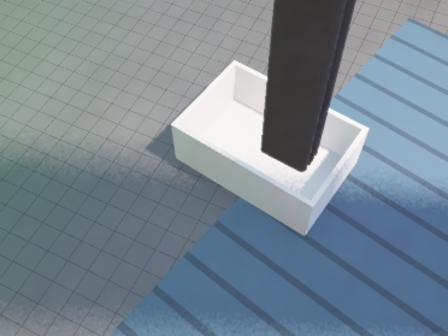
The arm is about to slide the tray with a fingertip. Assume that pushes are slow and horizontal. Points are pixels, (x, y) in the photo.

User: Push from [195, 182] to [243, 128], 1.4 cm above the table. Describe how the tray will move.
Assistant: It slides, and turns clockwise by about 30° (seen from above).
